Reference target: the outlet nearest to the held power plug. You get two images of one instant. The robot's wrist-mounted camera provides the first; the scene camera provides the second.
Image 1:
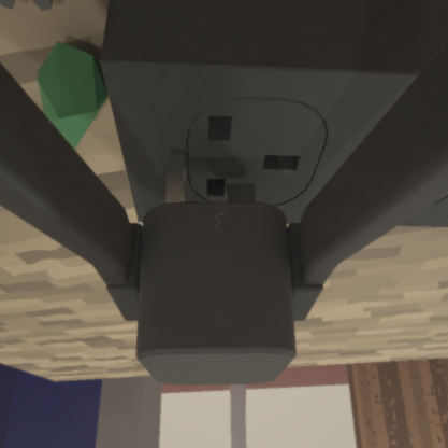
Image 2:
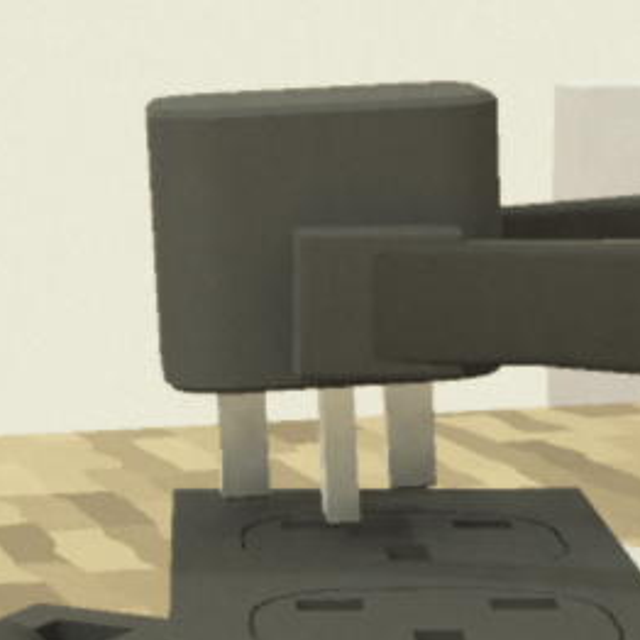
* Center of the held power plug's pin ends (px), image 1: [213, 186]
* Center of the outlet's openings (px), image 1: [253, 161]
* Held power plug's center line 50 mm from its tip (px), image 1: [215, 362]
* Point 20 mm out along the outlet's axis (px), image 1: [256, 225]
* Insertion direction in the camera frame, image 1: [0.00, -0.93, 0.37]
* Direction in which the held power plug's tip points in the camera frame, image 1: [-0.01, -0.95, 0.32]
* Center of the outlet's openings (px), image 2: [403, 540]
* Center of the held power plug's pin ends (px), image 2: [335, 506]
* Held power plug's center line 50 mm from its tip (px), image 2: [318, 114]
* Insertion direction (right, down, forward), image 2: [0.00, 0.97, 0.22]
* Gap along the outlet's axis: 2.2 mm
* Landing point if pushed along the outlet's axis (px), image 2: [335, 523]
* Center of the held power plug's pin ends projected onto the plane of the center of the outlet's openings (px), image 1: [213, 180]
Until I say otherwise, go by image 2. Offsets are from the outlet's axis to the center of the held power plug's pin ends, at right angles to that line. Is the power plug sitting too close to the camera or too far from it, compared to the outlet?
Too far
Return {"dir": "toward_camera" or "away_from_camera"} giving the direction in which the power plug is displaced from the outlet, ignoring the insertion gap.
{"dir": "away_from_camera"}
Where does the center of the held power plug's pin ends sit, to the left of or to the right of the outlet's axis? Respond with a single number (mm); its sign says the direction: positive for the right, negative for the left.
-8.6
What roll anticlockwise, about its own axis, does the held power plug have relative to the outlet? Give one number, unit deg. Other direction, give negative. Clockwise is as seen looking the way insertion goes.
2
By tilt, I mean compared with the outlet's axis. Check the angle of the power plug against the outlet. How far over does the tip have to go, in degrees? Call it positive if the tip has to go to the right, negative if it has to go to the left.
-3°
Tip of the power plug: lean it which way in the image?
Left
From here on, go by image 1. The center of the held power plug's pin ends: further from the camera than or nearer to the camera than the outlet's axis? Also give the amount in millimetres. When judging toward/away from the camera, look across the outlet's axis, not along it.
Further, 6.9 mm
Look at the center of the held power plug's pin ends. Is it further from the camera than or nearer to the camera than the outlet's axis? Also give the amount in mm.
Further, 6.9 mm
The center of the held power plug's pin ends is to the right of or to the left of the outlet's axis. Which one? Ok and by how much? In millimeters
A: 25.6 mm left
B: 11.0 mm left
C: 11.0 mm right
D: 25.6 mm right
B
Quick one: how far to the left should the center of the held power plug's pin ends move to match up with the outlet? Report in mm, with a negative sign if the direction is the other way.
-11.0
